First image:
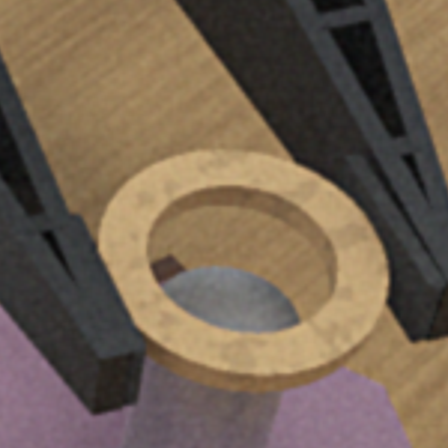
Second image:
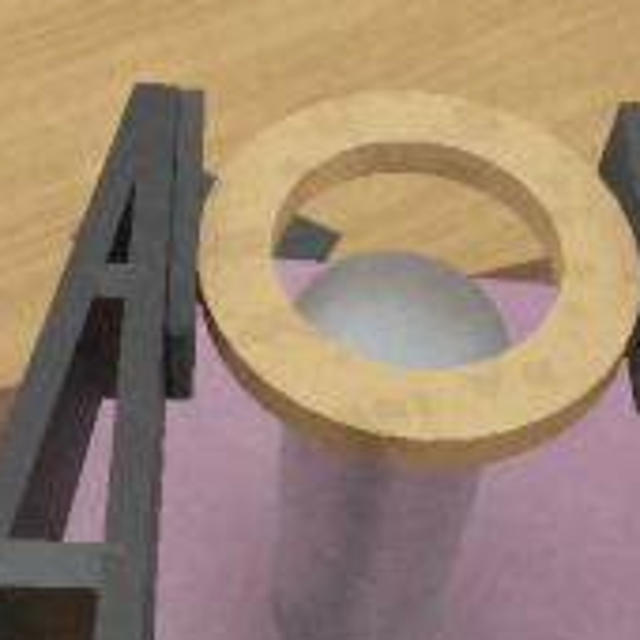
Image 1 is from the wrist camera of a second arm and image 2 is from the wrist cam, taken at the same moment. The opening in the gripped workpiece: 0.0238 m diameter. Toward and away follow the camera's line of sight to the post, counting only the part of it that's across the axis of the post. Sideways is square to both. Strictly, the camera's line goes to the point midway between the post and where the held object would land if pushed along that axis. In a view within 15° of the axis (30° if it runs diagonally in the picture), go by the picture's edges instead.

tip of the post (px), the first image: (224, 322)
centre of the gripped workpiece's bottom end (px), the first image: (234, 277)
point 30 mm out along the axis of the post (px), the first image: (266, 167)
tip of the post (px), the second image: (398, 341)
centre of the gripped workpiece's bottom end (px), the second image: (412, 278)
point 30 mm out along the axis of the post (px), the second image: (435, 117)
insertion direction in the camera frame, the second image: [-0.01, 0.71, 0.70]
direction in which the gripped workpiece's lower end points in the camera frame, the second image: [0.01, 0.75, 0.66]
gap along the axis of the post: 9.5 mm
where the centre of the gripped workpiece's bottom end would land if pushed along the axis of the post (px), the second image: (402, 341)
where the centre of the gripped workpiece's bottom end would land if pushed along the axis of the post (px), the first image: (222, 323)
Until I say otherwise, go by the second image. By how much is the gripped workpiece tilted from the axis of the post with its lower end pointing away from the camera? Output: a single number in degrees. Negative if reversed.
-3
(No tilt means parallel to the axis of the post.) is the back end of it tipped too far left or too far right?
left
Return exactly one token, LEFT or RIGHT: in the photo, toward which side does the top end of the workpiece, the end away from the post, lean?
LEFT
